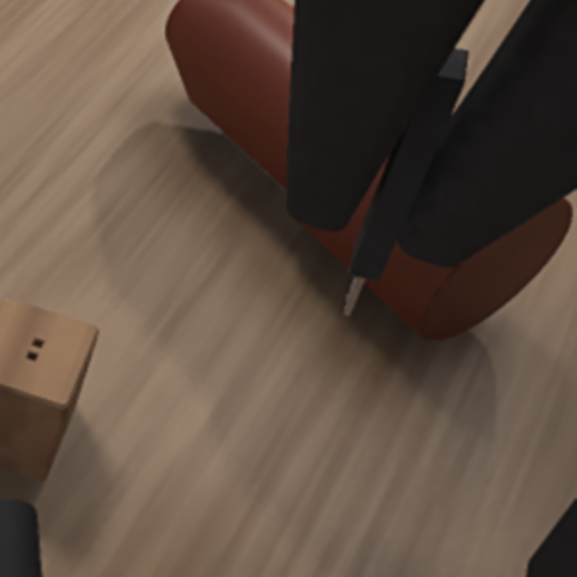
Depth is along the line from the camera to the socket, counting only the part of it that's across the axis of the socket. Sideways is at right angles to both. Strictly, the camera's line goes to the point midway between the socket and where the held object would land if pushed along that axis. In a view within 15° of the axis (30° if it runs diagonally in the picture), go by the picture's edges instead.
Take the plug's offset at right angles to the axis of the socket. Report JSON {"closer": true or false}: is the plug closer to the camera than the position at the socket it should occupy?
{"closer": false}

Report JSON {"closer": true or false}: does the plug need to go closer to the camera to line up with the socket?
{"closer": true}

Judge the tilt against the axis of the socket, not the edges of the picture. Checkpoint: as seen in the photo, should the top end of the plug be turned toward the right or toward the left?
right

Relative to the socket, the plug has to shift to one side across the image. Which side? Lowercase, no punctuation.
left

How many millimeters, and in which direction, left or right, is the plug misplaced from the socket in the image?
34.3 mm, right
